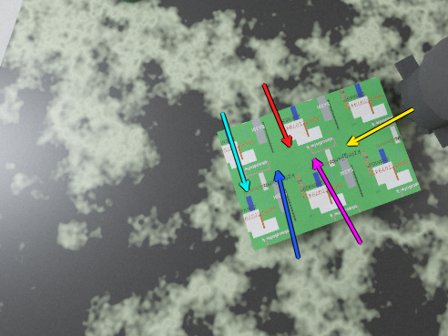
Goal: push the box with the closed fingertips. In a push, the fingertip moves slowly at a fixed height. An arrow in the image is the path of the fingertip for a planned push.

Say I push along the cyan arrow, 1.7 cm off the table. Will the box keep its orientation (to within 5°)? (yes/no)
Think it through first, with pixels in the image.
The push goes from (222, 113) to (246, 189).
In the image, it goes mostly down.
The center of mass is at (317, 161).
The push's line passes left of the center of mass.
Pushing down, left of the center of mass, turns it counterclockwise.
Answer: no
